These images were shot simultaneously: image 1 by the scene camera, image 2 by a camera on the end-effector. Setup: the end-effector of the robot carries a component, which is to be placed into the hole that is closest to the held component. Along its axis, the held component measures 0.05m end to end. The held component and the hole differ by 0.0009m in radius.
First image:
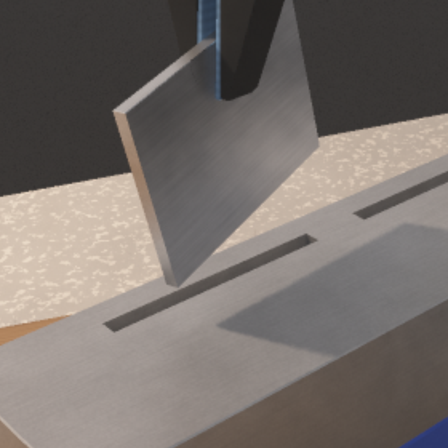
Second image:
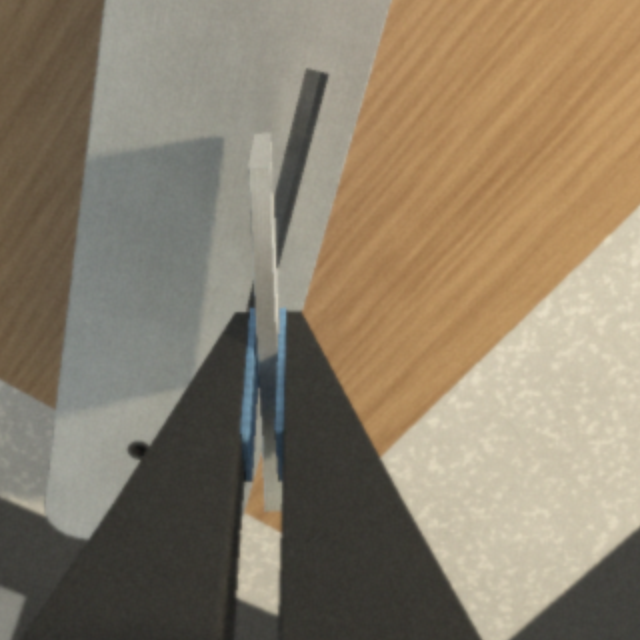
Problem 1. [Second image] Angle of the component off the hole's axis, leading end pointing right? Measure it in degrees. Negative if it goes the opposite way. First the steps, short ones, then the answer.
Leading end at (268, 274)
50 mm back along its center line: (267, 352)
If it were straight, that would be at (262, 402)
The difference has a component of 3.2 px right
At about 5.72 px/mm, that's 3.2 / 5.72 = 0.6 mm
Its rear end leans asin(0.6 / 50) = 1° that way, so its leading end points left
=> -1
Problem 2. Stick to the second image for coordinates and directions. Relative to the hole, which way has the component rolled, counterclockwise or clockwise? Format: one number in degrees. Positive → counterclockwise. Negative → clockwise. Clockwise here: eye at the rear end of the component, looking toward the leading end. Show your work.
Across its leading end, its midline runs from (261, 275) to (276, 274)
Matched to the hole, that would run from (261, 273) to (276, 276)
So it's rolled about 15° counterclockwise
=> 15
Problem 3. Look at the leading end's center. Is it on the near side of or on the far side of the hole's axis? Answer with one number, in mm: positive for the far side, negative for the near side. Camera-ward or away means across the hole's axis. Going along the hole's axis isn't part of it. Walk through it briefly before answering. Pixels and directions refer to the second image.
The second image: leading end at (268, 274), hole at (283, 205)
The first image: leading end at (248, 211), hole at (217, 279)
Let g be the gap along the axis, d the offset away from the second image's camera, and s the offset to the right in the second image
s ≈ -2.8 mm
In the second image it looks 15.7 mm out along the axis: 0.38 g + 0.93 d + 0.02 s = 15.7
In the first image it looks 16.8 mm out along the axis: 0.85 g + 0.37 d + 0.36 s = 16.8
Solving: g = 16.5 mm, d = 10.2 mm
=> 10.2
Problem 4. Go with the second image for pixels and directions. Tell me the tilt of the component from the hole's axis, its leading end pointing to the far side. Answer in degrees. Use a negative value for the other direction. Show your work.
If it were straight, the component would be seen about 27° from end-on
It's seen about 15° from end-on
Its rear end leans 27 - 15 = 12° to the near side, so its leading end points to the far side
=> 12
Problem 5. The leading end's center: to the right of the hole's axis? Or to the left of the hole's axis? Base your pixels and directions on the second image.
Left
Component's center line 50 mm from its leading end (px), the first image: (207, 41)
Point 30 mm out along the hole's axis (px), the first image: (209, 175)
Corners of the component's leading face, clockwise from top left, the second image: (254, 133), (271, 133), (281, 401), (267, 401)
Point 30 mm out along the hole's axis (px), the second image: (282, 260)
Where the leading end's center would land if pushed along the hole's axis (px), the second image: (270, 244)
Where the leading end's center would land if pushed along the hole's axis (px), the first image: (251, 265)
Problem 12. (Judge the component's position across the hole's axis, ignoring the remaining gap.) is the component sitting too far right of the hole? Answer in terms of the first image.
yes
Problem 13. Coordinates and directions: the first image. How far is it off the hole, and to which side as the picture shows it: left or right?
9.1 mm to the right
